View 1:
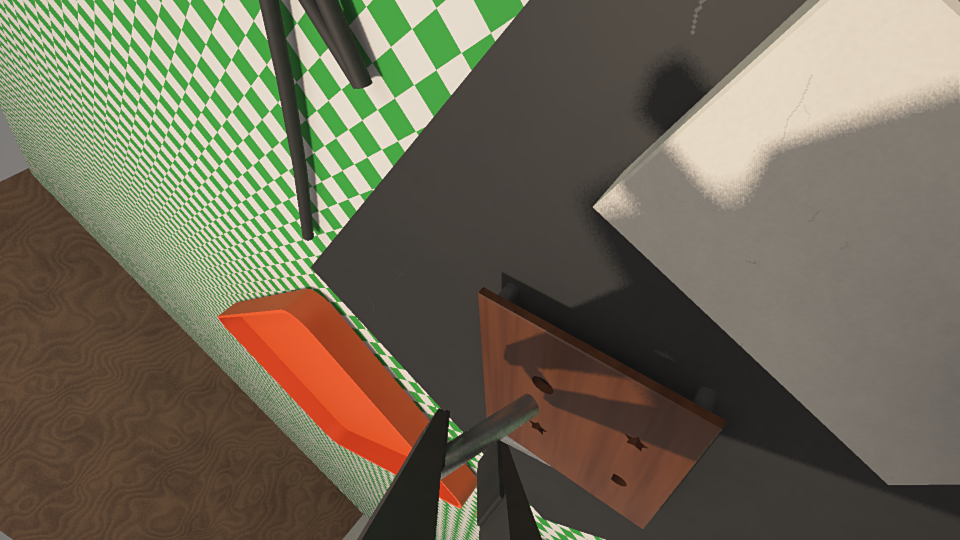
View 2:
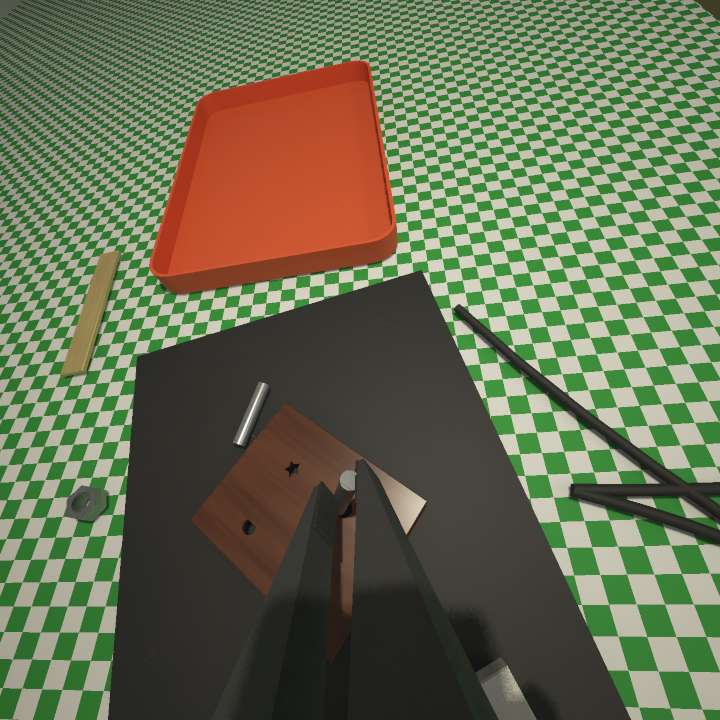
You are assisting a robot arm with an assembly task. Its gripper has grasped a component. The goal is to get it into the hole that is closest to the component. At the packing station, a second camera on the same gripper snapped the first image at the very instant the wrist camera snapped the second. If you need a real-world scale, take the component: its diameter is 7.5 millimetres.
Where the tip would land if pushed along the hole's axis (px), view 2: (341, 508)

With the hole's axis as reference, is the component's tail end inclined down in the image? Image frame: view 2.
No

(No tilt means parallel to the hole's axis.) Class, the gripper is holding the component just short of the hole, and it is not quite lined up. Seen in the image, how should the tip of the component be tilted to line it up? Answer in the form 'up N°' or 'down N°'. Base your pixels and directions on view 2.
up 6.9°
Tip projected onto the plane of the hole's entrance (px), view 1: (543, 387)
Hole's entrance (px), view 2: (343, 508)
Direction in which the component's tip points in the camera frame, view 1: [0.79, -0.34, 0.50]
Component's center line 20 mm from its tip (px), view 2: (344, 493)
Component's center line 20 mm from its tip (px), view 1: (481, 436)
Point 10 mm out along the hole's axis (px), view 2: (339, 505)
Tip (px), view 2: (338, 506)

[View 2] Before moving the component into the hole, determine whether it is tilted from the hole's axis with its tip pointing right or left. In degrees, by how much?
18.1 deg left
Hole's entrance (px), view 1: (542, 385)
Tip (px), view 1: (531, 404)
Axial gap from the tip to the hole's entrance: 7.3 mm

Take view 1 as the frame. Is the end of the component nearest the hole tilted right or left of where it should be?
right

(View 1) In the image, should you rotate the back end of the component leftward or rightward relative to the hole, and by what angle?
Rightward, 18.3°
